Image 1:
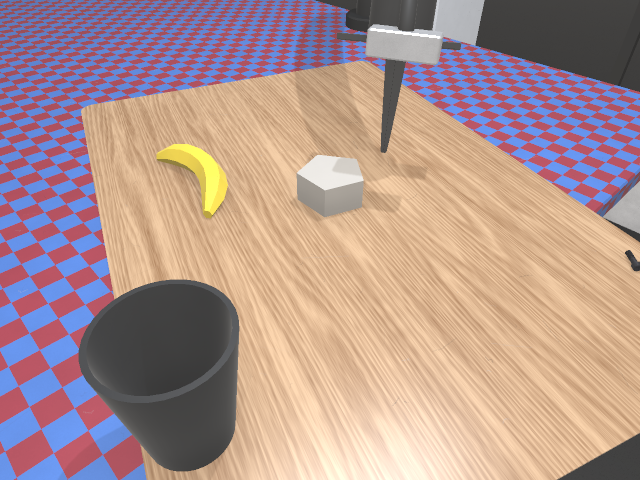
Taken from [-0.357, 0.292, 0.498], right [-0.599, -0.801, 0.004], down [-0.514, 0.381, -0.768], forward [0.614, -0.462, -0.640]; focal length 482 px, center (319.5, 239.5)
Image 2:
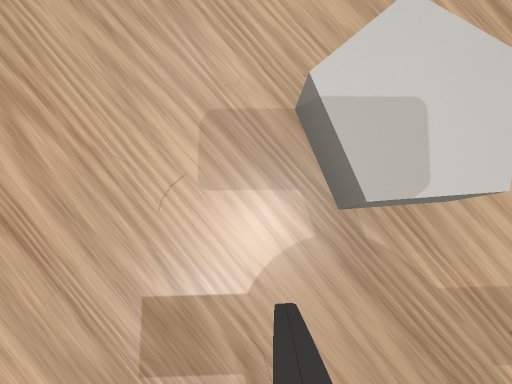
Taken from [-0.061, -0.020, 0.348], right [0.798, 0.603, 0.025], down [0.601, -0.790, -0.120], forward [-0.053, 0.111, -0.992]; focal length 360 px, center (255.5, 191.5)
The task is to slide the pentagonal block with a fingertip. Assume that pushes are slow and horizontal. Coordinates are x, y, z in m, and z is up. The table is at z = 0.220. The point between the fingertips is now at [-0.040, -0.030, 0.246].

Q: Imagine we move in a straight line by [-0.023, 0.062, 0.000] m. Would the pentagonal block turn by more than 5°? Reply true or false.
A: true

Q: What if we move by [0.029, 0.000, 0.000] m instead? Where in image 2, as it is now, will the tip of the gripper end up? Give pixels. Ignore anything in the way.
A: [370, 375]
